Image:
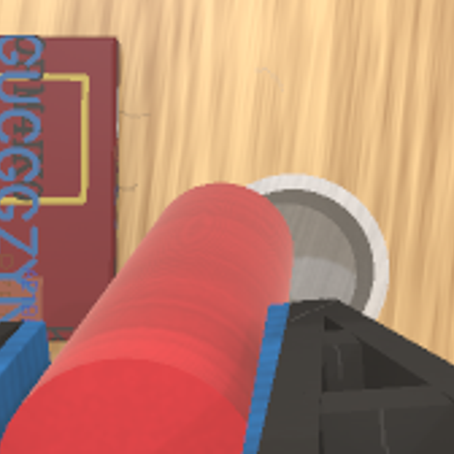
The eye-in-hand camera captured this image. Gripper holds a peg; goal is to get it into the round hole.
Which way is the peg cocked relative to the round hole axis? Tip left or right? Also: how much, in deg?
Right, 4°
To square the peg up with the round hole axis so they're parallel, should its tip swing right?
No
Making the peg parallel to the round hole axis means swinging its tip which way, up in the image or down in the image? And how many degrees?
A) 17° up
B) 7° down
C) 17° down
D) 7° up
C
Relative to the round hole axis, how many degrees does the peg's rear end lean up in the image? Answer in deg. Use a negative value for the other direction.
-17
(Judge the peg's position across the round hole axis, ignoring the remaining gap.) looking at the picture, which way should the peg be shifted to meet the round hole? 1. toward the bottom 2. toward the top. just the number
1
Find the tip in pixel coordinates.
(222, 252)
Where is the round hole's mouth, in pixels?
(293, 270)
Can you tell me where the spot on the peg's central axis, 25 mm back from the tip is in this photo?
(199, 311)
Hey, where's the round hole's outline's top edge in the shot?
(293, 189)
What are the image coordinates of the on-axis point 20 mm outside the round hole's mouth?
(301, 265)
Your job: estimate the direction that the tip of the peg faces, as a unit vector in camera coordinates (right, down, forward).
[0.01, -0.22, 0.98]
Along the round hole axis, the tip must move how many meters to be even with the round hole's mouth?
Hard to tell from nearly end-on: about 0.0030 to 0.0180 m. A side view would help.
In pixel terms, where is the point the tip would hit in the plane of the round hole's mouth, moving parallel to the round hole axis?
(223, 255)
